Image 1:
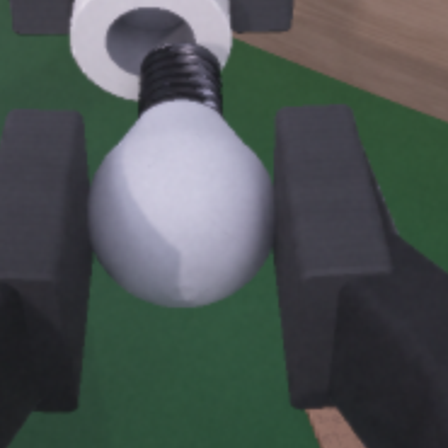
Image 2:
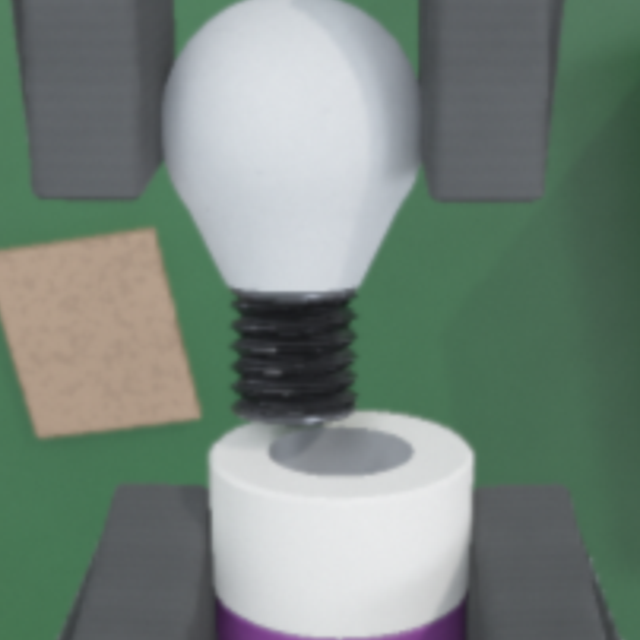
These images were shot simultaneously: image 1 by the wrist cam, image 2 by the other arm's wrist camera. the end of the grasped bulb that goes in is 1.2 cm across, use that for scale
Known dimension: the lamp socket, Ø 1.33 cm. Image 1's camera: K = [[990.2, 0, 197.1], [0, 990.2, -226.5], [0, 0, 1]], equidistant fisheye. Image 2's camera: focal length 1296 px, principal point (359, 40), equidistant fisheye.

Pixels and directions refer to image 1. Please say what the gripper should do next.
Swing the grasped bulb's tail end 6.5° nearer to the camera, pivoting on its leading end. Move the grasped bulb 4 mm to the left and 2 mm nearer to the camera. Then push it straight in.
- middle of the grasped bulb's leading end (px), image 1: (180, 68)
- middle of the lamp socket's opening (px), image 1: (150, 43)
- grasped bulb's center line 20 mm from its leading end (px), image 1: (181, 175)
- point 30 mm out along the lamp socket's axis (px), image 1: (145, 190)
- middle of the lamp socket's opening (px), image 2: (340, 450)
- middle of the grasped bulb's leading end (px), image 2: (294, 412)
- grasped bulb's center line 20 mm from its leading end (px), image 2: (293, 196)
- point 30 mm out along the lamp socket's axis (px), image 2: (340, 122)
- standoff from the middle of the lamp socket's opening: 3 mm
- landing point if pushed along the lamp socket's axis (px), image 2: (294, 441)
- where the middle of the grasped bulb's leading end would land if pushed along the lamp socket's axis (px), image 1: (180, 56)
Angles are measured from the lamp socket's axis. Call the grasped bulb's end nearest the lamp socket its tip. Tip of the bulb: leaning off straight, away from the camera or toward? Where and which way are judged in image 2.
Toward
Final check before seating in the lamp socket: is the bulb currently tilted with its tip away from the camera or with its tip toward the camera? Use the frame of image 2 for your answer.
It is tilted with its tip 6.5° toward the camera.
